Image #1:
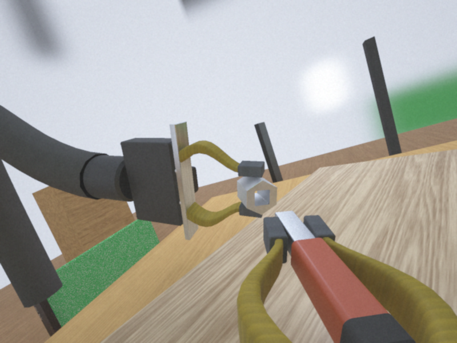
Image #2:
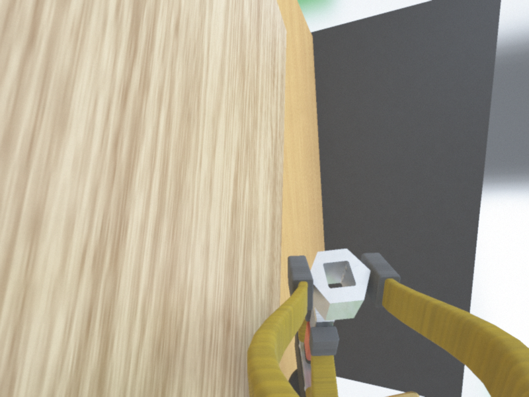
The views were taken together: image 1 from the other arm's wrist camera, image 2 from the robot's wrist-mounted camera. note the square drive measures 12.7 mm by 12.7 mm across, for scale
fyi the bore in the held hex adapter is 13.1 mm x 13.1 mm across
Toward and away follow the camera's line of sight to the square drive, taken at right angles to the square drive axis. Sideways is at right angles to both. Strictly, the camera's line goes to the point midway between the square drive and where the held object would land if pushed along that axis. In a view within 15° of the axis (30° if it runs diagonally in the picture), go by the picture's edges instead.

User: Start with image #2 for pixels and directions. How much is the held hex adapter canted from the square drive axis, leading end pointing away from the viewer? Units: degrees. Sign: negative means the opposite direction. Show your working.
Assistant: If it were straight, the held hex adapter would be seen about 29° from end-on
It's seen about 21° from end-on
Its back end leans 29 - 21 = 8° toward the viewer, so its leading end points away from the viewer
Answer: 8

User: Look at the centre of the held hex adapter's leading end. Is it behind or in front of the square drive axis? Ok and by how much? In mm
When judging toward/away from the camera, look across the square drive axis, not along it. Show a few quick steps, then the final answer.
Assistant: Image #2: leading end at (333, 294), square drive at (323, 311)
Image #1: leading end at (262, 197), square drive at (283, 219)
Let g be the gap along the axis, d the offset away from image #2's camera, and s the offset to the right in image #2
s ≈ 3.3 mm
In image #2 it looks 10.2 mm out along the axis: 0.43 g + 0.9 d - 0.02 s = 10.2
In image #1 it looks 22.9 mm out along the axis: 0.6 g - 0.1 d + 0.79 s = 22.9
Solving: g = 33.1 mm, d = -4.4 mm
Answer: in front, 4.4 mm
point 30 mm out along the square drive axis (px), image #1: (269, 200)
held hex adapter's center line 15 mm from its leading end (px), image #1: (255, 191)
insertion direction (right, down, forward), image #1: [0.11, 0.30, -0.95]
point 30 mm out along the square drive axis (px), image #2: (328, 289)
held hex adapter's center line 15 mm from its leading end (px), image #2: (336, 284)
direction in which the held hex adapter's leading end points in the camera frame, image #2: [0.12, 0.66, 0.74]
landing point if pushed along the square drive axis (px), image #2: (326, 319)
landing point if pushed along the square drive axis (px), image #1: (275, 218)

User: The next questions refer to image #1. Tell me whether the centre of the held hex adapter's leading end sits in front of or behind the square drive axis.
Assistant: in front
